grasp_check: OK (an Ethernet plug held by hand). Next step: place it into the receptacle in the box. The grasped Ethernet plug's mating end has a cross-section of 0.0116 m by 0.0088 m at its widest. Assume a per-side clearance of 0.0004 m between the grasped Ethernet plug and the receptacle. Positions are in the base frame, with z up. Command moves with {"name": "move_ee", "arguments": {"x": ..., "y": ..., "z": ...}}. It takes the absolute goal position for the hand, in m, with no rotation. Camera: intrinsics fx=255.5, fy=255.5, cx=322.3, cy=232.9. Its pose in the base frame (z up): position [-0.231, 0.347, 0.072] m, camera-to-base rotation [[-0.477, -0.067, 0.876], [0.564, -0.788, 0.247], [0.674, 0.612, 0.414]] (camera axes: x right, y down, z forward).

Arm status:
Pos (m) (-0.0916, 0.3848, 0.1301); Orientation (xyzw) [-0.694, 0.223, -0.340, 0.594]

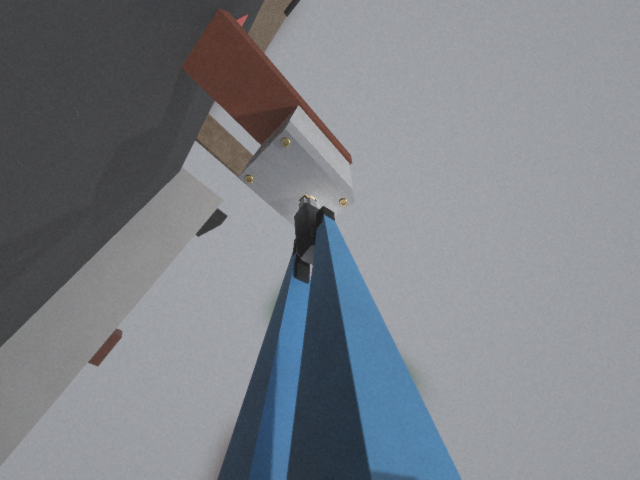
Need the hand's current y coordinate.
0.3848 m
